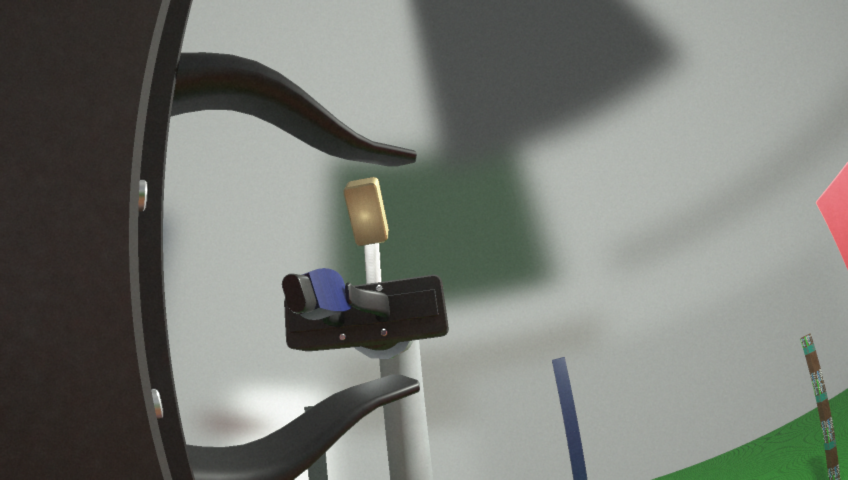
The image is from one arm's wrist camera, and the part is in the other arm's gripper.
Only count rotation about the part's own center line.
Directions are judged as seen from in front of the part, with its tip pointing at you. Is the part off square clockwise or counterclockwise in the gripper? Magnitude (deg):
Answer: counterclockwise, 12°
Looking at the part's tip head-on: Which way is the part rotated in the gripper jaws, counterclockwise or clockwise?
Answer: counterclockwise
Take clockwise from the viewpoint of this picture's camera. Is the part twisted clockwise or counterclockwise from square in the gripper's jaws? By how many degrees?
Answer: counterclockwise, 12°
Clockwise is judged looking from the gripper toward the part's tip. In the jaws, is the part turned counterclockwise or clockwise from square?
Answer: clockwise
